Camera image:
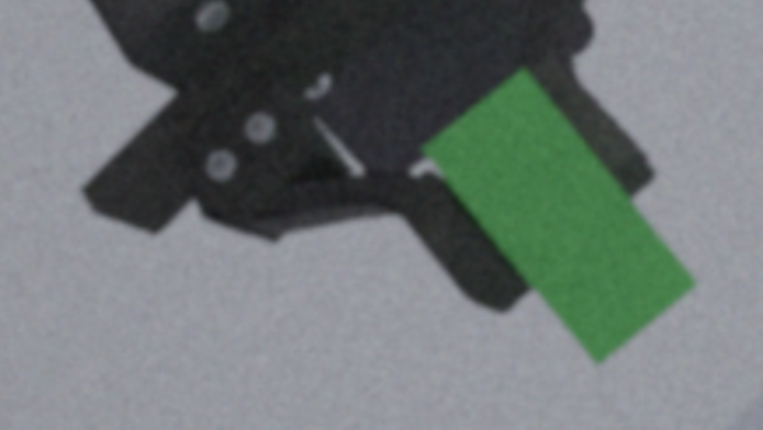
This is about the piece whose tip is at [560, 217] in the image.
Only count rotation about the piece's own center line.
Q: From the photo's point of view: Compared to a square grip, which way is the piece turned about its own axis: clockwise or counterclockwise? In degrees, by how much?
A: Clockwise, 3°

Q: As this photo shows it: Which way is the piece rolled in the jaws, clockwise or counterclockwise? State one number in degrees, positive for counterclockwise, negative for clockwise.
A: -3

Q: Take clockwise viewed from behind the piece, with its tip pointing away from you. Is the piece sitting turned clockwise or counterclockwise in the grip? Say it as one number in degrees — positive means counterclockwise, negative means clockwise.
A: 3
